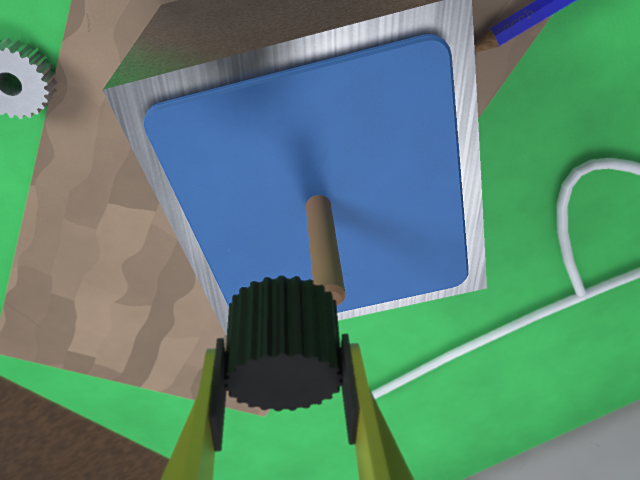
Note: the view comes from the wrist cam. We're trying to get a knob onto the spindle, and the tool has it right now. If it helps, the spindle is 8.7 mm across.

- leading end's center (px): (283, 309)
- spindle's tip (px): (330, 299)
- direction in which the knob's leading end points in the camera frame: [-0.06, -0.73, 0.68]
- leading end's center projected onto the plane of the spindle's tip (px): (282, 271)
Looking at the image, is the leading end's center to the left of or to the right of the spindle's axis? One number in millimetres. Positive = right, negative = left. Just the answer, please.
-12.2
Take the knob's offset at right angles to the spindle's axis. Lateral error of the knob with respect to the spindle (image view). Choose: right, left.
Left
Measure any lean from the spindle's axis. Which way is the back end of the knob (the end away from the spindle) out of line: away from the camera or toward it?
Away from the camera
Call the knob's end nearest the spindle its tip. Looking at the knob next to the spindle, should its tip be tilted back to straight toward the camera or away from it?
Its tip should be tilted back away from the camera.
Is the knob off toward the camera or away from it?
toward
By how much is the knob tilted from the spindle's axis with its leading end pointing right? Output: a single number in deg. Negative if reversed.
+1
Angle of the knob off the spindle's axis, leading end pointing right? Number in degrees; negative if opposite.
+1
